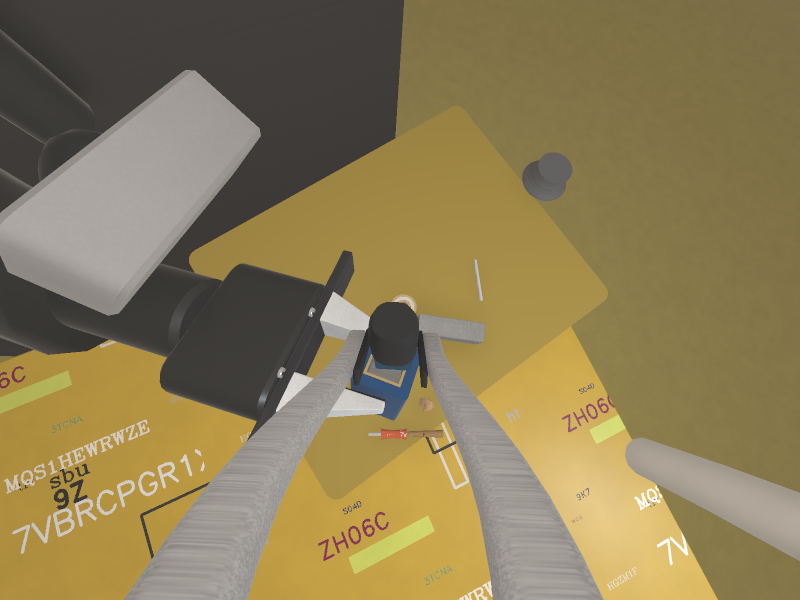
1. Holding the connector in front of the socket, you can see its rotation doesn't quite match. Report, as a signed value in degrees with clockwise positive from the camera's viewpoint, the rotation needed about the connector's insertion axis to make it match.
+16 degrees
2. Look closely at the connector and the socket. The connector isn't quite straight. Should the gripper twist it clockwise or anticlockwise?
clockwise
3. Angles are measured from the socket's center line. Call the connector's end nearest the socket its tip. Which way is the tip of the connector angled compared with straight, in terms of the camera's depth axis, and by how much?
Away from the camera, 2°
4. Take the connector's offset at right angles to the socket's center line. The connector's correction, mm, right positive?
-2 mm
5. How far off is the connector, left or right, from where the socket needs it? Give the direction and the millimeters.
2 mm right
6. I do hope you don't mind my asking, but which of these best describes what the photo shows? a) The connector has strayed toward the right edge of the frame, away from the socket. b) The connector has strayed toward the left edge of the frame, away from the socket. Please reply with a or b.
a
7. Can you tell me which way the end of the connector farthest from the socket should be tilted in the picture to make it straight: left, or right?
Right
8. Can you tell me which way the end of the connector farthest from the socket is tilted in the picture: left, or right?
Left
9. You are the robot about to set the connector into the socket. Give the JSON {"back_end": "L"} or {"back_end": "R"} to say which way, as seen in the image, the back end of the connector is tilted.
{"back_end": "L"}
